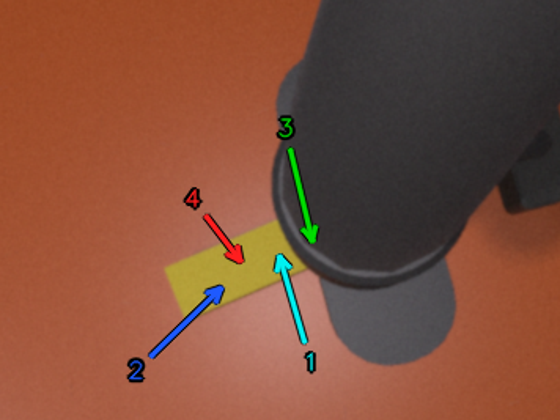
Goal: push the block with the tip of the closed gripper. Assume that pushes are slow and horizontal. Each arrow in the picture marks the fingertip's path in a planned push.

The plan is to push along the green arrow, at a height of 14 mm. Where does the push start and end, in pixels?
From [290, 149] to [312, 240]

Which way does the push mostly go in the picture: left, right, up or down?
down

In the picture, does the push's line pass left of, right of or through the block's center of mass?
Right of it

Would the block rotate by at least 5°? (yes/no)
yes
